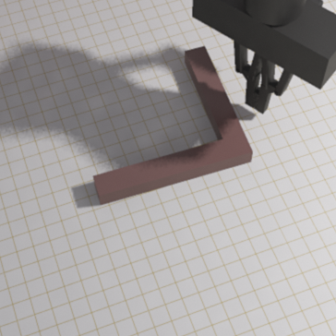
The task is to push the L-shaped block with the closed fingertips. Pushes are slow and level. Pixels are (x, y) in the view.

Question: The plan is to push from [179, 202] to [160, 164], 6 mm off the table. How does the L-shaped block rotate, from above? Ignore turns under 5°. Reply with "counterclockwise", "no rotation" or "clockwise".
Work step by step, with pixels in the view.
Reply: In the view, it goes mostly up.
The center of mass is at [191, 136].
The push's line passes left of the center of mass.
Pushing up, left of the center of mass, turns it clockwise.
Answer: clockwise
